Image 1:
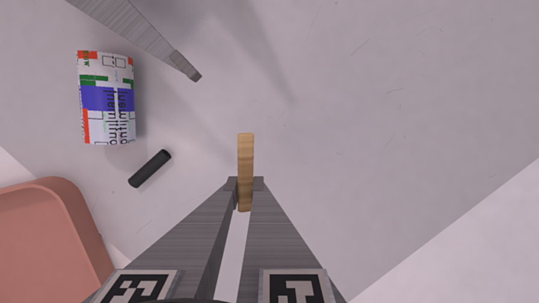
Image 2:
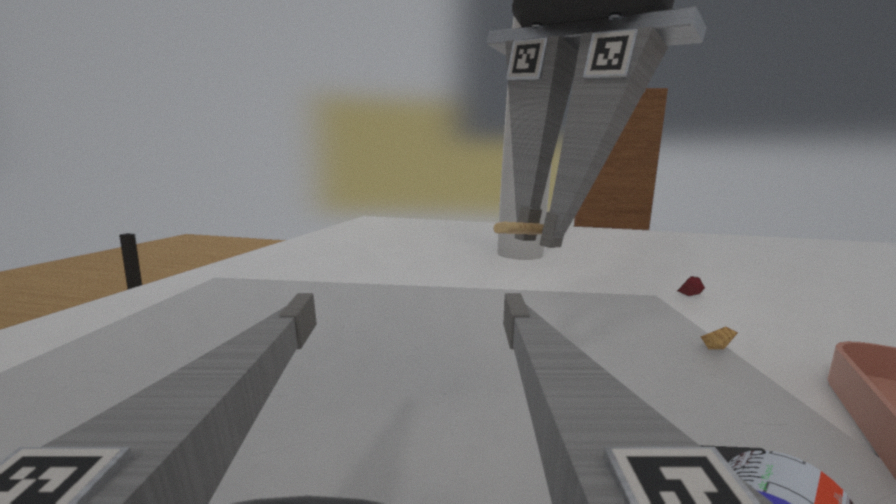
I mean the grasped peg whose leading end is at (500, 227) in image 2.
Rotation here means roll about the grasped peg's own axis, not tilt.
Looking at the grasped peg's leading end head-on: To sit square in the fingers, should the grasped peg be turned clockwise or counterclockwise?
clockwise

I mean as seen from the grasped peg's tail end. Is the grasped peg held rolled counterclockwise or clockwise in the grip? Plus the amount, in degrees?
clockwise, 19.0°
